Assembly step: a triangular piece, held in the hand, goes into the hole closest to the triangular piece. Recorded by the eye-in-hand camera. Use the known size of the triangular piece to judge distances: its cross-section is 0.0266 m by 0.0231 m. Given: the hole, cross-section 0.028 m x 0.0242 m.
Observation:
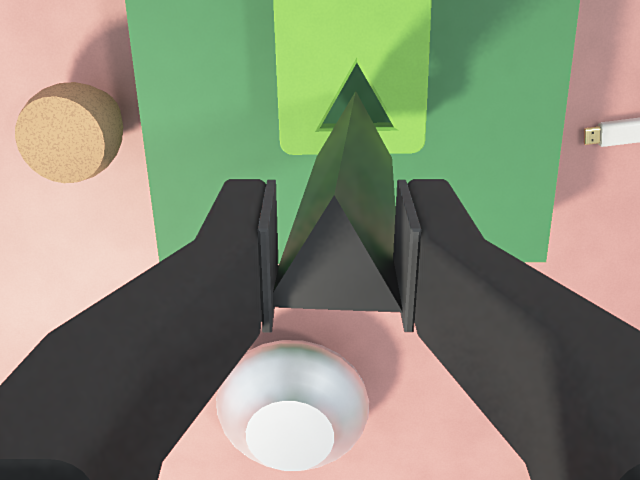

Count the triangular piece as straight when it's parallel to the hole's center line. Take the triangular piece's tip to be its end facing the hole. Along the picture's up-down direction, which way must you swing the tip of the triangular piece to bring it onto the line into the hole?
Upward
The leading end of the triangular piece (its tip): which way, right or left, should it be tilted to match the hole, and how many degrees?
Left, 3.3°
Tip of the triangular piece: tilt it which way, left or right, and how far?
3.3° to the left
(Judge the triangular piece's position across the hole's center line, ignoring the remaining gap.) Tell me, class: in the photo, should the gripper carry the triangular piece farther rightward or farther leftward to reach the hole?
It should carry it farther rightward.
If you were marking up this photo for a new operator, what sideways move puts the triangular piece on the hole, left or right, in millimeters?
Right, 1.1 mm
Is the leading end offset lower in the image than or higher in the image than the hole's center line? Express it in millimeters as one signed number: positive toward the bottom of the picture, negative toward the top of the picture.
6.0
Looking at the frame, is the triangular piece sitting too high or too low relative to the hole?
Too low
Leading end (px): (354, 135)
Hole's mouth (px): (356, 107)
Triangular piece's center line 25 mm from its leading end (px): (352, 152)
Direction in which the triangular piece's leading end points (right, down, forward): [0.08, -0.36, 0.93]
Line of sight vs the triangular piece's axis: 12.6°
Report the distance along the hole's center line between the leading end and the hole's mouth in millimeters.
Can't tell exactly when looking along the axis: probably 8 to 35 mm. A look from the side would settle it.
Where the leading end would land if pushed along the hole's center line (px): (353, 123)
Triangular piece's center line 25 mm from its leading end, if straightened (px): (356, 157)
